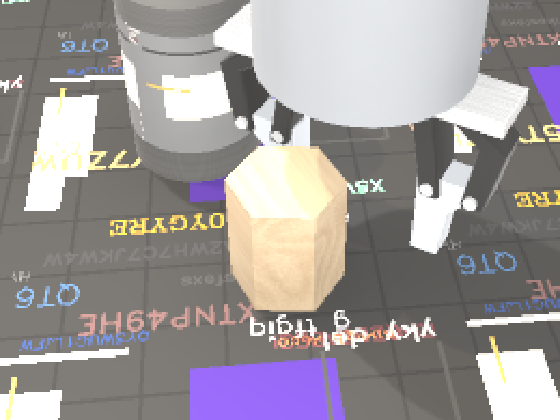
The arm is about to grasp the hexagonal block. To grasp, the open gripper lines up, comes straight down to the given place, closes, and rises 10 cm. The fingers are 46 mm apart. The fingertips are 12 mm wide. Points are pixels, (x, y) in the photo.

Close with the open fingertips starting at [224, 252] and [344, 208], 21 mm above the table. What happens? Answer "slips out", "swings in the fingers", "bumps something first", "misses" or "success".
success
